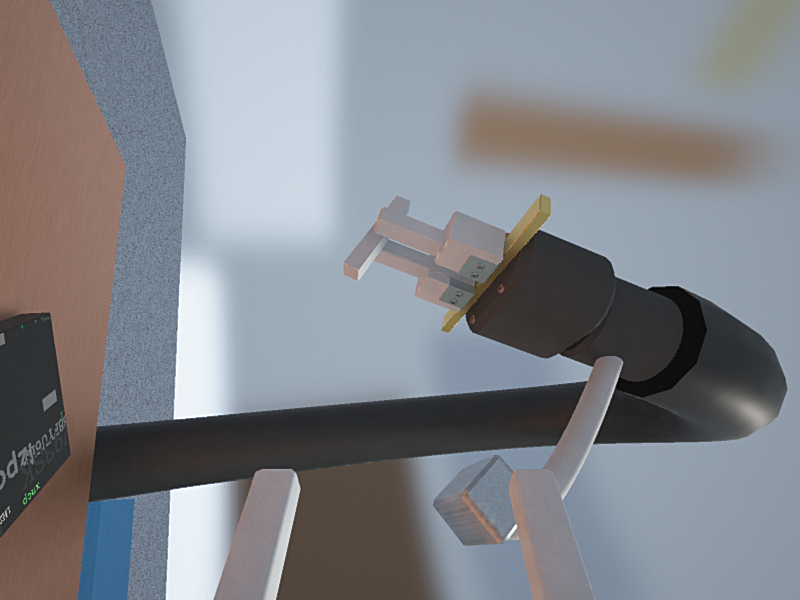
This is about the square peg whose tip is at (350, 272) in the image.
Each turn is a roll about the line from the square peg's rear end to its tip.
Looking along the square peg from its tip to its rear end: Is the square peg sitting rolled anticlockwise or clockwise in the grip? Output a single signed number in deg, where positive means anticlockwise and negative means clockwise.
10.9
